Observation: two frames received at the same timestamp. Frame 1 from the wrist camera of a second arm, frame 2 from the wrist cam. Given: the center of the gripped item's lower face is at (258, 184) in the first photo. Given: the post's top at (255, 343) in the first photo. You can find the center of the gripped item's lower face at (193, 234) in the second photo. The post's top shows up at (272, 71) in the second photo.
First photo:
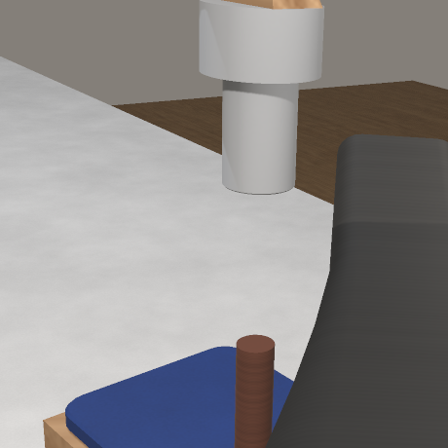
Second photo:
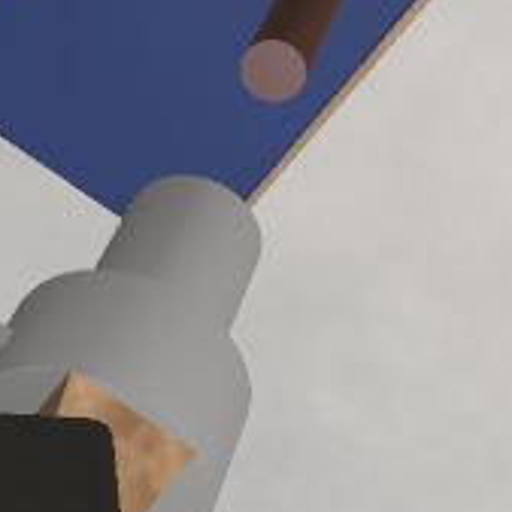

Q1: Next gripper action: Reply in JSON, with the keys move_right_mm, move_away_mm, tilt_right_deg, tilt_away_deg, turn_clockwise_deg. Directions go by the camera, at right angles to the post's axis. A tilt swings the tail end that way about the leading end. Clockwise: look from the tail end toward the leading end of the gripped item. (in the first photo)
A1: {"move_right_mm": 0.2, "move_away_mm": -0.1, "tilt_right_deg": 0, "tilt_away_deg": 0, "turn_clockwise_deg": 0}

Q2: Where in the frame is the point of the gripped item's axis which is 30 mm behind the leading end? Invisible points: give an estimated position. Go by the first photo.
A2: (261, 32)

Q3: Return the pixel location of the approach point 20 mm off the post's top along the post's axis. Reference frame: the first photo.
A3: (257, 257)

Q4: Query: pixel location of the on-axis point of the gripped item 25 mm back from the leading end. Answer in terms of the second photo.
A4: (116, 391)

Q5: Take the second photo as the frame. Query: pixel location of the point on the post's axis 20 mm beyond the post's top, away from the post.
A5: (232, 153)

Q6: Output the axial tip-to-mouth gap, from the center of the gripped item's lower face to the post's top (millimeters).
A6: 36.0 mm

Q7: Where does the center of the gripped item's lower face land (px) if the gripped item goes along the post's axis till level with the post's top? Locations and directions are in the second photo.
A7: (272, 73)

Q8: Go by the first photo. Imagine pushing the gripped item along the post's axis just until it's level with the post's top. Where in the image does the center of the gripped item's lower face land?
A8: (254, 343)
